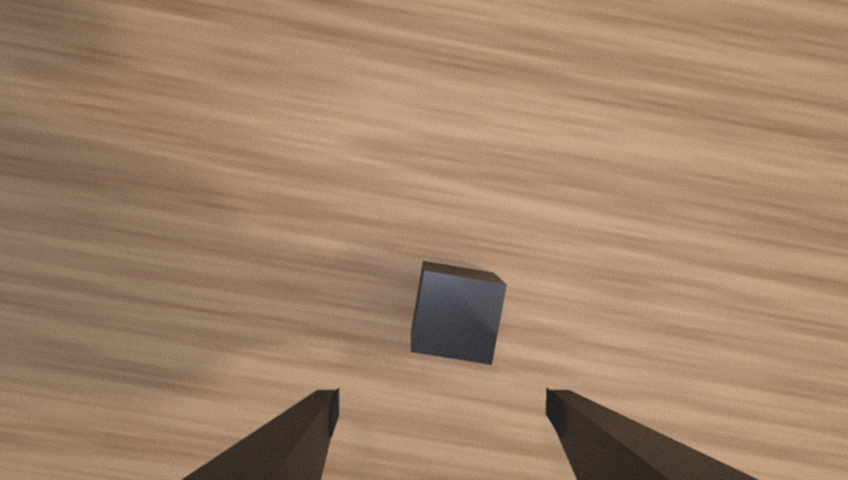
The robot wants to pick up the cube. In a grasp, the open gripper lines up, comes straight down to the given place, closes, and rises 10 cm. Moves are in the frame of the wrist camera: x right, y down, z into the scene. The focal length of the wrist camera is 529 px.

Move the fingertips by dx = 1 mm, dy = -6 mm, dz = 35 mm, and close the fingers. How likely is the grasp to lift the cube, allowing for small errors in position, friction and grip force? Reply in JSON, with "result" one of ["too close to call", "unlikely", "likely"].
{"result": "too close to call"}
